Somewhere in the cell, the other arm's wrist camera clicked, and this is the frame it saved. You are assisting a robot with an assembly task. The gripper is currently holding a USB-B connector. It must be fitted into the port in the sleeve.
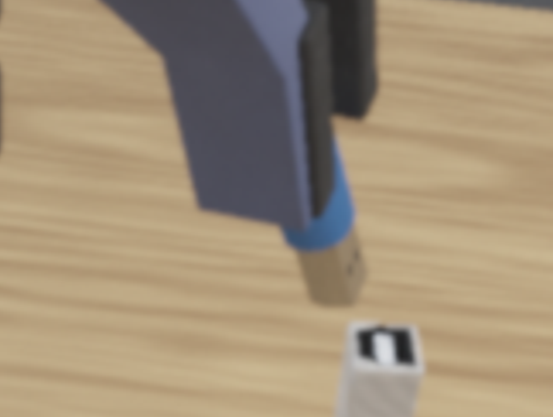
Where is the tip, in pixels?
(338, 292)
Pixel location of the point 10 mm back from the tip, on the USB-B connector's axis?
(323, 239)
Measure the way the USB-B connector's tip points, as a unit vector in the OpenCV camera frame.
[0.24, 0.76, 0.61]
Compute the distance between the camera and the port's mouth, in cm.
18.0 cm
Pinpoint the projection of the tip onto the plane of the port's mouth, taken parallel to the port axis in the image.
(337, 300)
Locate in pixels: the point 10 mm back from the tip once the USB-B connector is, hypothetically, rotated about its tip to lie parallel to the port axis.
(346, 236)
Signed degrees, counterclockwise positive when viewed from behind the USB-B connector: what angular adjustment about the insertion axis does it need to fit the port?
+21
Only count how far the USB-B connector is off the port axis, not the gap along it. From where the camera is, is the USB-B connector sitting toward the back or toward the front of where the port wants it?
back
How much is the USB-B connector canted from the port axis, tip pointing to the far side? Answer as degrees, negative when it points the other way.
4
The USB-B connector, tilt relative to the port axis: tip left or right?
right
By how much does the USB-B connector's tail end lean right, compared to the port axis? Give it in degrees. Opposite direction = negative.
-19
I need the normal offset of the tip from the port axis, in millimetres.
12.2 mm
